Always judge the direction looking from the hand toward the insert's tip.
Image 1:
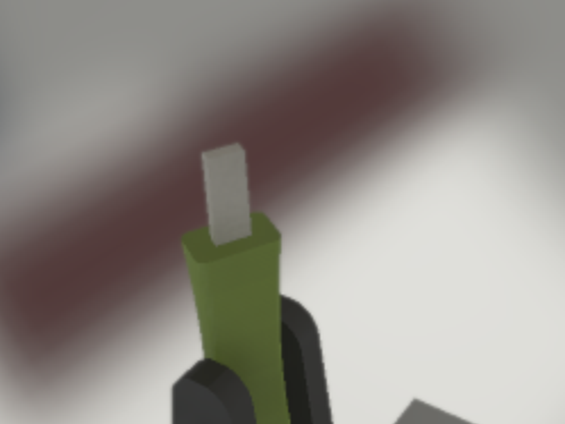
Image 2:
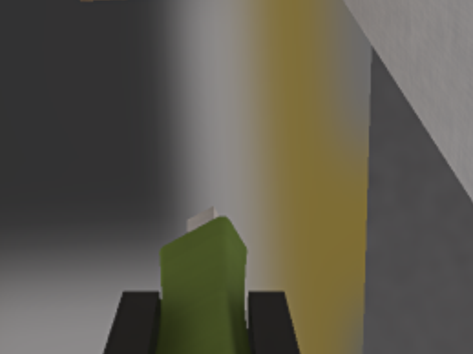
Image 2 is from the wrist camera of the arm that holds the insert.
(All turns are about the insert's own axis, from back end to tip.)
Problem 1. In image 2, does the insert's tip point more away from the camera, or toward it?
away

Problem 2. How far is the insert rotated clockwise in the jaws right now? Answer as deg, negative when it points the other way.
-30
